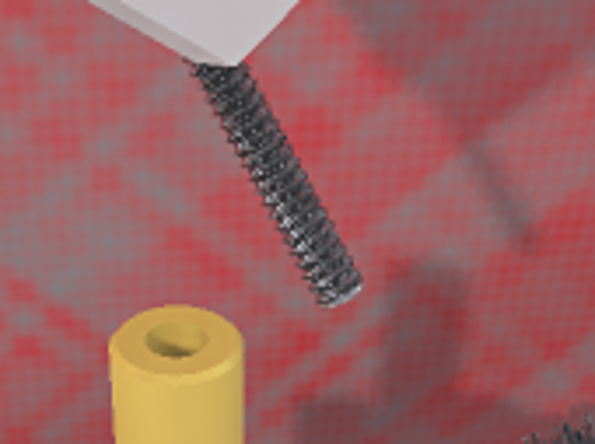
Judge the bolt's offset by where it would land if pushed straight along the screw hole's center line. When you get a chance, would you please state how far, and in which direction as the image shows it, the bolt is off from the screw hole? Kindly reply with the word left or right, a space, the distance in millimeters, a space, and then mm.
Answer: right 9.1 mm
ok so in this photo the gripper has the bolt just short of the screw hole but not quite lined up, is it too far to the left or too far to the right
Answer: too far to the right
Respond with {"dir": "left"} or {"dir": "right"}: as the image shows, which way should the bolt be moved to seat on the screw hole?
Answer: {"dir": "left"}
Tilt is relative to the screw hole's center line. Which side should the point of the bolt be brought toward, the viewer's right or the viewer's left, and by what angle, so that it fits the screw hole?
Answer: The viewer's left, 30°
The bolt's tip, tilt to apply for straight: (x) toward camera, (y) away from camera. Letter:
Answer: y
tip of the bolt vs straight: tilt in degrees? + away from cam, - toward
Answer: -14°
